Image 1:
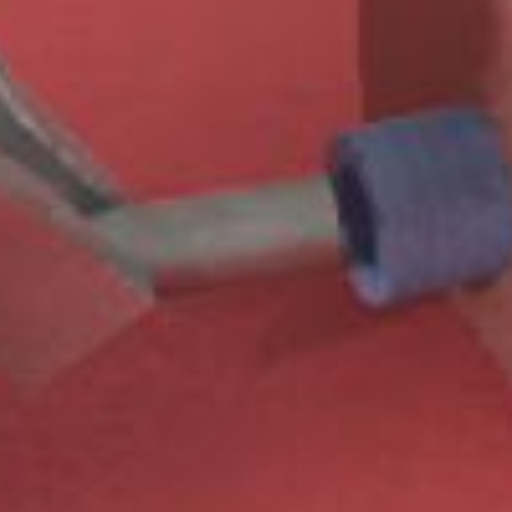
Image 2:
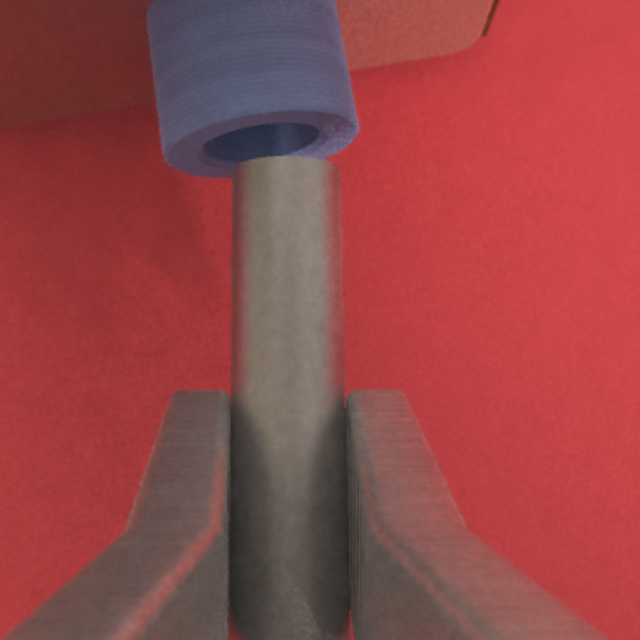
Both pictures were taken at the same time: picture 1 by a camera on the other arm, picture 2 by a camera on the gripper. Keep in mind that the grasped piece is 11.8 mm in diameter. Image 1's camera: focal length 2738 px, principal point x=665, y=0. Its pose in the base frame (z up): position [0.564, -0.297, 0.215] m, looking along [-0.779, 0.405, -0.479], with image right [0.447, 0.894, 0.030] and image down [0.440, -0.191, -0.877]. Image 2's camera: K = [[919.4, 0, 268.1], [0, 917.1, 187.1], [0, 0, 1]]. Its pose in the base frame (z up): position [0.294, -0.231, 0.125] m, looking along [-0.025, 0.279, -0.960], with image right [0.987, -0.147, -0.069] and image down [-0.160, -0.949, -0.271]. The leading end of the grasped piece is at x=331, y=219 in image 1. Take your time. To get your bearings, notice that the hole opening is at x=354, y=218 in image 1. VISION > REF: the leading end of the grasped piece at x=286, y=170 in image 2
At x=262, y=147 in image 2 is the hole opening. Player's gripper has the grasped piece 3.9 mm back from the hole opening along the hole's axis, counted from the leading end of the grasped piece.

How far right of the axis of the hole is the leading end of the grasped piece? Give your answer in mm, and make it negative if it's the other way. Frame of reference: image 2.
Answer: 2.3
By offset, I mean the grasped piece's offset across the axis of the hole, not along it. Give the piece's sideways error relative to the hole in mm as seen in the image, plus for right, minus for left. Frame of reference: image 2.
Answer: +2.3 mm
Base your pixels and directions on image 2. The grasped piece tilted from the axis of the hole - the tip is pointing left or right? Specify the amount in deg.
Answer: Right, 8°
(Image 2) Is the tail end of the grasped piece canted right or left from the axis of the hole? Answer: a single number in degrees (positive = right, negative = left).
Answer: -8
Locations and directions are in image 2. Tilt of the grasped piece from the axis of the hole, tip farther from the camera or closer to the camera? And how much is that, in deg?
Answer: Closer, 2°
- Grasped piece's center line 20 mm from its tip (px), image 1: x=169, y=247
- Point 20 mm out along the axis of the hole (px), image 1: x=200, y=255
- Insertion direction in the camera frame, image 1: [0.89, -0.19, 0.41]
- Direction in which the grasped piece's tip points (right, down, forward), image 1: [0.95, -0.15, 0.27]
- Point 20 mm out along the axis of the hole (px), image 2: x=289, y=322
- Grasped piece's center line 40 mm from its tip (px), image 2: x=289, y=561
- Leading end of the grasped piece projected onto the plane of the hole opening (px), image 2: x=281, y=137
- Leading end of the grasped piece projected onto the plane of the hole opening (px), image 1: x=360, y=212
